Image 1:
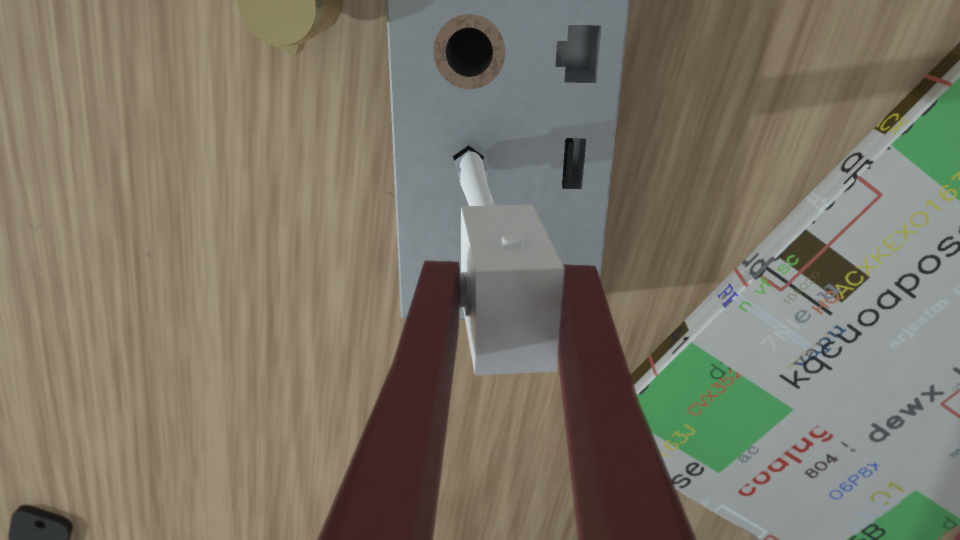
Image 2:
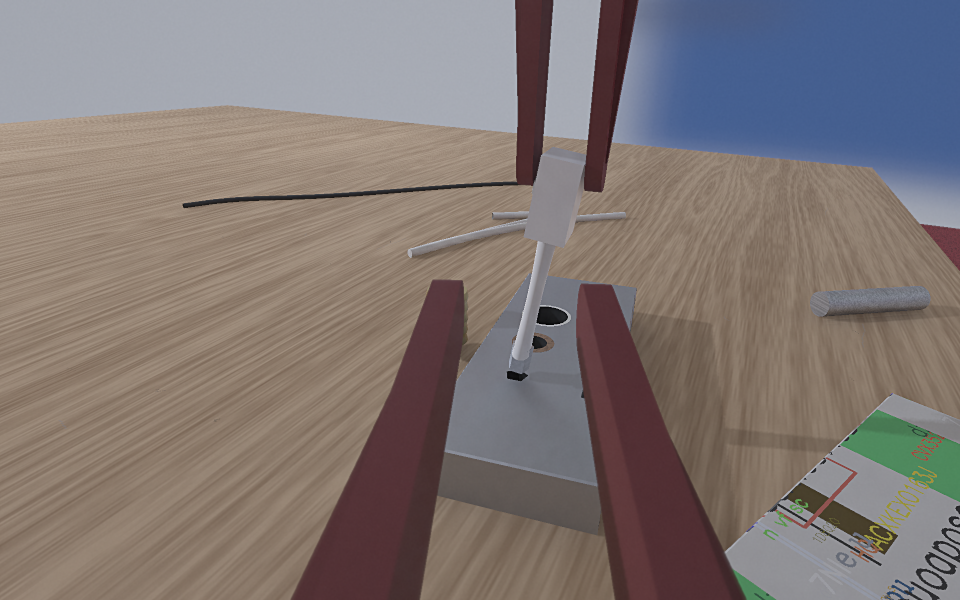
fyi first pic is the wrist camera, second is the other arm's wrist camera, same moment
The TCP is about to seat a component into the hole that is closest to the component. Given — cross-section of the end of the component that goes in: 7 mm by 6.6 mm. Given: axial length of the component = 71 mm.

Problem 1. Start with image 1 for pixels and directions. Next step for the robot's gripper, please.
Tilt the component's tail end 8° left, pivoting on its leading end. Then guide it straight in.
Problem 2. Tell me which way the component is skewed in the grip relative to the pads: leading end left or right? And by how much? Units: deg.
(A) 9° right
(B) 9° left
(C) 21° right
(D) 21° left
B
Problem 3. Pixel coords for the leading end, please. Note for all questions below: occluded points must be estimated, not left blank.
(468, 165)
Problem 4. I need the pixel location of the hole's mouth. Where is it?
(468, 161)
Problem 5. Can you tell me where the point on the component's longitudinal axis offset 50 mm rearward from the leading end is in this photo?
(497, 258)
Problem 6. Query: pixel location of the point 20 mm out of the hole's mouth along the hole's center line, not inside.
(463, 190)
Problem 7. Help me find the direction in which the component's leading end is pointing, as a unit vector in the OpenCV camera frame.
[-0.10, -0.45, 0.89]
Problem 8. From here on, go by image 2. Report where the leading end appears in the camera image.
(517, 368)
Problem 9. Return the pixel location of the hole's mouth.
(516, 375)
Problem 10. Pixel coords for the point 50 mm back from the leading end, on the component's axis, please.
(551, 225)
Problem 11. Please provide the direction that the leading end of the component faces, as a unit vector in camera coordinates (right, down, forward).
[-0.18, 0.89, 0.42]
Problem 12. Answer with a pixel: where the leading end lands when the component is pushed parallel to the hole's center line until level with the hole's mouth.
(517, 375)
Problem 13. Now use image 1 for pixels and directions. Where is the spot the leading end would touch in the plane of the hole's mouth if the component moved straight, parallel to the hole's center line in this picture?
(469, 161)
